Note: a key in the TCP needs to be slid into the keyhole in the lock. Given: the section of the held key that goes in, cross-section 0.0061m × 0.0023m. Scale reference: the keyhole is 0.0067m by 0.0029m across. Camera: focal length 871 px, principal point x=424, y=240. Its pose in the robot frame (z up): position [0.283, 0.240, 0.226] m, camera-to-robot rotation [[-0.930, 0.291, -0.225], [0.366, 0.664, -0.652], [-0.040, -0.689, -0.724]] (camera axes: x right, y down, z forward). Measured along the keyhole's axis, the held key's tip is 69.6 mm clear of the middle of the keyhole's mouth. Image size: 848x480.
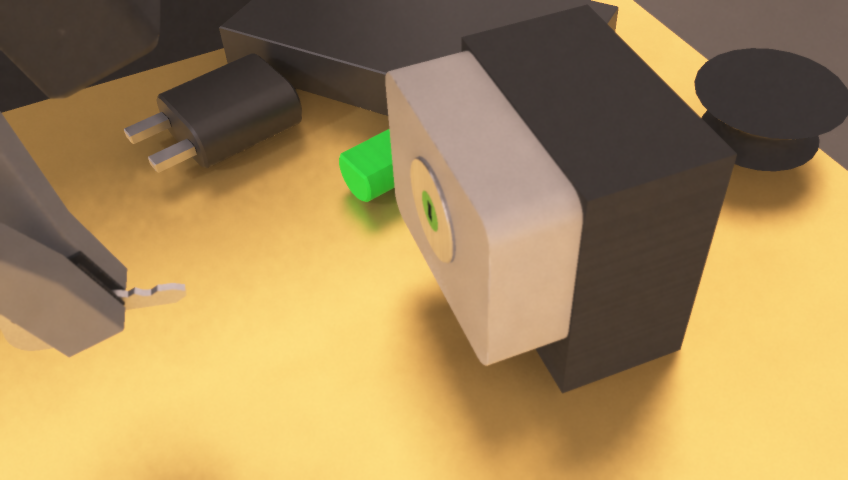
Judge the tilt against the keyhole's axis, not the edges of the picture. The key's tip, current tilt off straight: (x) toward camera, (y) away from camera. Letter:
x
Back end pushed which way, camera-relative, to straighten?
Toward the camera.
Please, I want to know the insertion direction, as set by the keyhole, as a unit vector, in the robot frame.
[-1.00, 0.00, 0.00]
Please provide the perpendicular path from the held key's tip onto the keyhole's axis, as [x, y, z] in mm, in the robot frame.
[0.0, -0.5, 0.9]
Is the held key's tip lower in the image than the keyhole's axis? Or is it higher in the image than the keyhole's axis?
lower
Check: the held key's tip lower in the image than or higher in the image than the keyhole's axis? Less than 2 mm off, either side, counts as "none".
none
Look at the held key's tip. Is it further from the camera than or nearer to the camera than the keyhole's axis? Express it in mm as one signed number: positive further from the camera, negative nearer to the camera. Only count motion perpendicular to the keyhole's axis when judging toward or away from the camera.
+0.3
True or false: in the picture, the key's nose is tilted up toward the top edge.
False
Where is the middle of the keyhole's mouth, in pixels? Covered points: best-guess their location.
x=429, y=211
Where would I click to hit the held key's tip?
x=185, y=289
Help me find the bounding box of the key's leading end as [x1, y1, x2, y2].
[185, 284, 186, 295]
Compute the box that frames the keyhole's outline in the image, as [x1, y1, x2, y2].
[427, 199, 432, 222]
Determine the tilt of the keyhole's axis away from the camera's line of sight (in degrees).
76 degrees
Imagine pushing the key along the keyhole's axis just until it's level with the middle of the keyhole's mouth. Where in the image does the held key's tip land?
x=430, y=214
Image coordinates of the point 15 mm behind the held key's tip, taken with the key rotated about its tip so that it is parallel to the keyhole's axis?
x=128, y=307
